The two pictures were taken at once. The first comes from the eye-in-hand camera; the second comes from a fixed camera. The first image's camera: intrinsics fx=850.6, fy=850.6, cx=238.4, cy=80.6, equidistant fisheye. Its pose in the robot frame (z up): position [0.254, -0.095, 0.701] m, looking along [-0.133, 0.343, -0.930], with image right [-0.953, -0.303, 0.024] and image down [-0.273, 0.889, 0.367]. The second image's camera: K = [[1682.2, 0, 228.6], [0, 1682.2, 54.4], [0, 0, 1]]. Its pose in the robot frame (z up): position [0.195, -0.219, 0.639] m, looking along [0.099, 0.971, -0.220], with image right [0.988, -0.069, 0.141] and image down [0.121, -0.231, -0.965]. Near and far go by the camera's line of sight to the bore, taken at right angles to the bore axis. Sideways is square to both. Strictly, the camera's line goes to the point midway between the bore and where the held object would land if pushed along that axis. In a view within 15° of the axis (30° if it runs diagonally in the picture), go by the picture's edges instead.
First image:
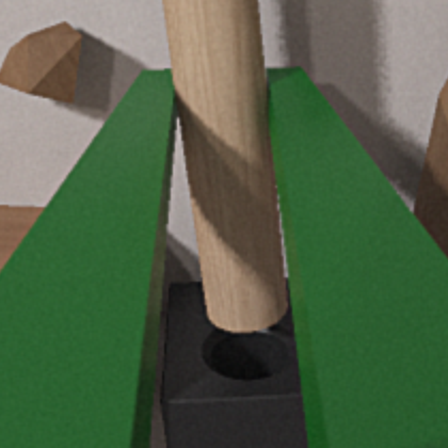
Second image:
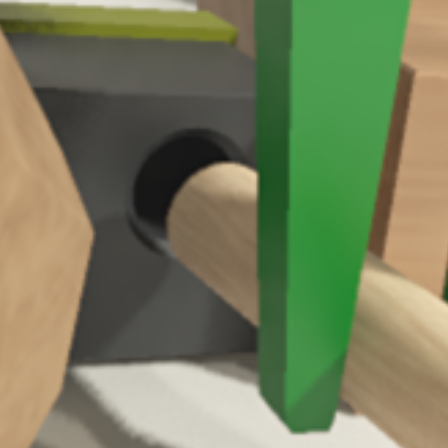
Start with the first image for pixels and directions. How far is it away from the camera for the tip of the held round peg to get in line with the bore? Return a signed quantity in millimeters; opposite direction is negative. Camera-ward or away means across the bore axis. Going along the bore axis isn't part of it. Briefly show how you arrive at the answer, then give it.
The first image: tip at [247, 307], bore at [249, 348]
The second image: tip at [219, 218], bore at [189, 193]
Let g be the gap along the axis, d the offset away from the first image's camera, and s the offset to the right in the first image
s ≈ 0.0 mm
In the first image it looks 8.2 mm out along the axis: 0.77 g + 0.64 d = 8.2
In the second image it looks -0.1 mm across the axis (down is positive): 0.81 d + 0.59 s = -0.1
Solving: g = 10.8 mm, d = -0.1 mm
Answer: 0.1
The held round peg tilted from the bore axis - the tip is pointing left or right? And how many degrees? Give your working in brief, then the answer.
Tip at [247, 307]
50 mm back along its center line: [218, 68]
If it were straight, that would be at [234, 67]
The difference has a component of 16.5 px left
At about 5.91 px/mm, that's 16.5 / 5.91 = 2.8 mm
Its tail end leans asin(2.8 / 50) = 3° that way, so its tip points right
Answer: 3° right
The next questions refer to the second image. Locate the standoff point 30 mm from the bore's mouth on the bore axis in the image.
[280, 271]
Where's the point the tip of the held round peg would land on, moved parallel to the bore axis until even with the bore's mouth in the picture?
[189, 192]
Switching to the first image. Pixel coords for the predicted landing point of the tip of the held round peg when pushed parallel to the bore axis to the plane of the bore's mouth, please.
[249, 348]
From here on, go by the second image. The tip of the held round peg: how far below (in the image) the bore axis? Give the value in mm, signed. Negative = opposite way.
-0.1
